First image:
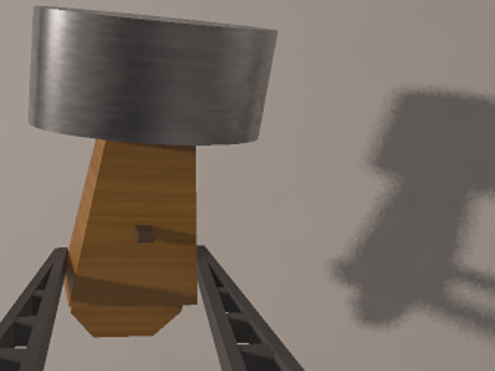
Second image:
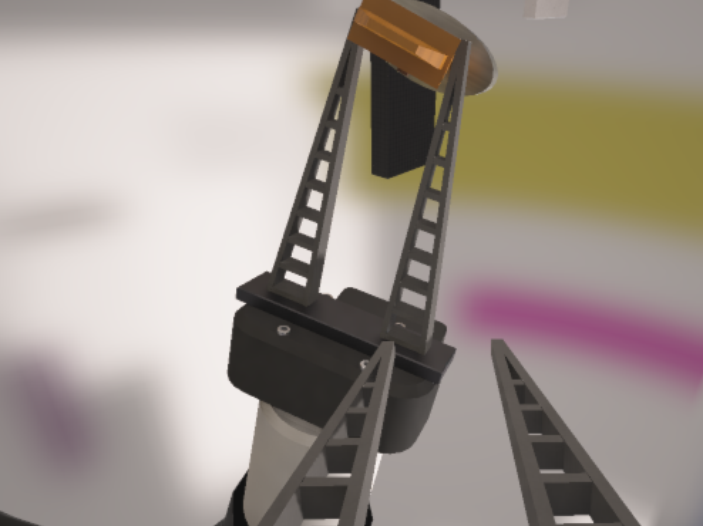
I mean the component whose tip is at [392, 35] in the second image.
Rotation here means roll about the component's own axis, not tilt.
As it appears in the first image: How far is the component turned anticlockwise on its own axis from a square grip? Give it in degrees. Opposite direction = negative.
+11
